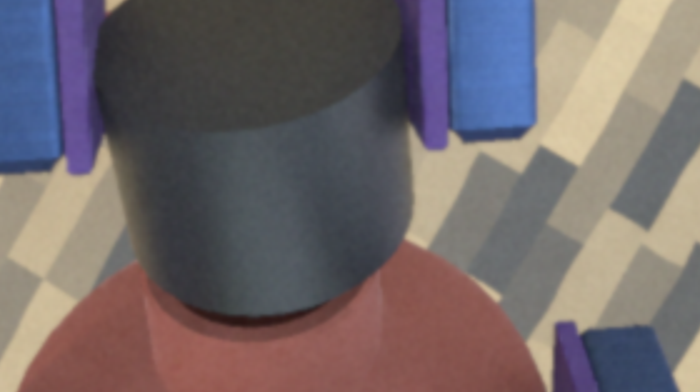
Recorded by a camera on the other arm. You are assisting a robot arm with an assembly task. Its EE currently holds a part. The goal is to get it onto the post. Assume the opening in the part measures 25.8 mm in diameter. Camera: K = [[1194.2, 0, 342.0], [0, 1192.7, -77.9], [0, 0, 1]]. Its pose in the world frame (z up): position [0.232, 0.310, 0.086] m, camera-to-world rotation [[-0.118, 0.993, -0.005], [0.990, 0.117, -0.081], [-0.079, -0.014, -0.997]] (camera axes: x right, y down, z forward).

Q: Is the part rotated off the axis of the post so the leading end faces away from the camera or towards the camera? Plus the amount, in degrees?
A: 1° towards
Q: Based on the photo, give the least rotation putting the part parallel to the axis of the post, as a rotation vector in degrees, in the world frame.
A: [-1, 0, -2]
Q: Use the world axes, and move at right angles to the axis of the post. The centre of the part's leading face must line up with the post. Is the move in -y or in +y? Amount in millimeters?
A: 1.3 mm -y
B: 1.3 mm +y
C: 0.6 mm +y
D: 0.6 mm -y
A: A
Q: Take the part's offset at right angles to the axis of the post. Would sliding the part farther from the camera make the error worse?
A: Yes
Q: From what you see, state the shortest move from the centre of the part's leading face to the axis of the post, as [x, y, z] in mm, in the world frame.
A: [1.0, -1.3, 1.4]
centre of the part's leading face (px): [272, 206]
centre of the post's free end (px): [259, 250]
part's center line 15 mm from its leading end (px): [254, 89]
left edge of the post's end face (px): [144, 264]
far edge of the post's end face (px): [253, 173]
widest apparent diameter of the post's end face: 230 px
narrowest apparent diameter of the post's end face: 167 px
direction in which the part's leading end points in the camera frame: [0.09, 0.87, 0.49]
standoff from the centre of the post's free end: 4.6 mm
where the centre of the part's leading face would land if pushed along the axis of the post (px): [275, 239]
